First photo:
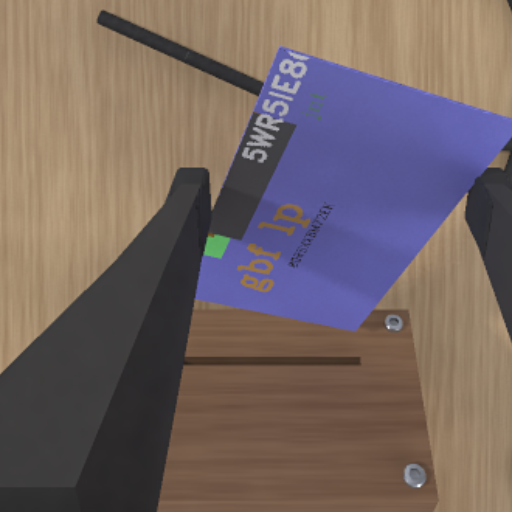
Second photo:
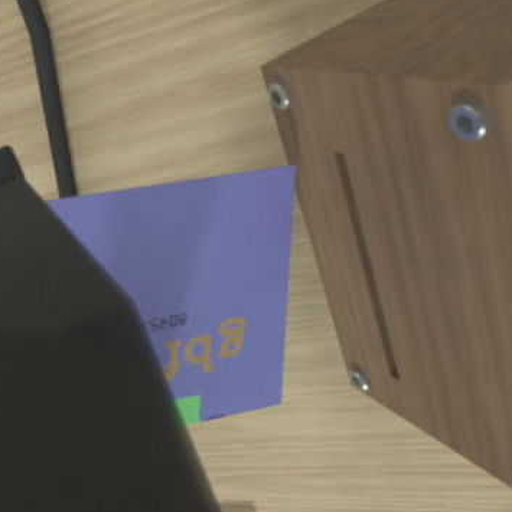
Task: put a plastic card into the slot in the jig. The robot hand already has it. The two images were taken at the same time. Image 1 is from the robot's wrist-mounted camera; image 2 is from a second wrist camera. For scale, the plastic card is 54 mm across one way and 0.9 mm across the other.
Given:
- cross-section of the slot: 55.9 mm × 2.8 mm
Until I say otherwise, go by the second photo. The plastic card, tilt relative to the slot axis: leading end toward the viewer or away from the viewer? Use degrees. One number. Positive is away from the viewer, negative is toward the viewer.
12
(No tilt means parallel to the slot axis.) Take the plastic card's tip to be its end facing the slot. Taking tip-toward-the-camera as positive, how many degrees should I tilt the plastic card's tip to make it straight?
12 degrees
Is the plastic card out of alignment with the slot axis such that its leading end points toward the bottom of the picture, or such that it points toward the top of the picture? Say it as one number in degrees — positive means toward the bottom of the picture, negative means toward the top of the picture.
17
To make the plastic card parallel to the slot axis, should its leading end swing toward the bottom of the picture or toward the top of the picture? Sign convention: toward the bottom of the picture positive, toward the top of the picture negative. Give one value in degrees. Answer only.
-17
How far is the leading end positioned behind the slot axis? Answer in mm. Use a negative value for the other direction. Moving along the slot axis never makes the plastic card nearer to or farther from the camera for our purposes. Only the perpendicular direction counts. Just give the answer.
5
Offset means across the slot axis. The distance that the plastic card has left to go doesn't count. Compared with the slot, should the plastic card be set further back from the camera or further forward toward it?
Further forward
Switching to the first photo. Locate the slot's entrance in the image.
[266, 361]
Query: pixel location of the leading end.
[269, 313]
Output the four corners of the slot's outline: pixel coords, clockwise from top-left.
[173, 356], [360, 356], [361, 365], [171, 365]
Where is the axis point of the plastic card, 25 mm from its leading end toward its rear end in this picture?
[299, 263]
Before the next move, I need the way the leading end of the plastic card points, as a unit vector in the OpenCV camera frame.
[-0.35, 0.70, 0.63]
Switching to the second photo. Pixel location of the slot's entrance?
[368, 273]
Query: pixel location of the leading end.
[287, 291]
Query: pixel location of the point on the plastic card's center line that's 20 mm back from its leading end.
[201, 307]
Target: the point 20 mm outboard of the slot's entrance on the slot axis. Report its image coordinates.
[286, 321]
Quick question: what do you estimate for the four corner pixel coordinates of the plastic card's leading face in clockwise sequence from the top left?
[293, 171], [295, 172], [282, 398], [279, 396]
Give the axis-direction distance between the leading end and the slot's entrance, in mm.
14
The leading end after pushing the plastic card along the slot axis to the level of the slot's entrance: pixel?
[343, 259]
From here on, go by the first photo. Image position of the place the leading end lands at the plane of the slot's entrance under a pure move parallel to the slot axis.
[270, 338]
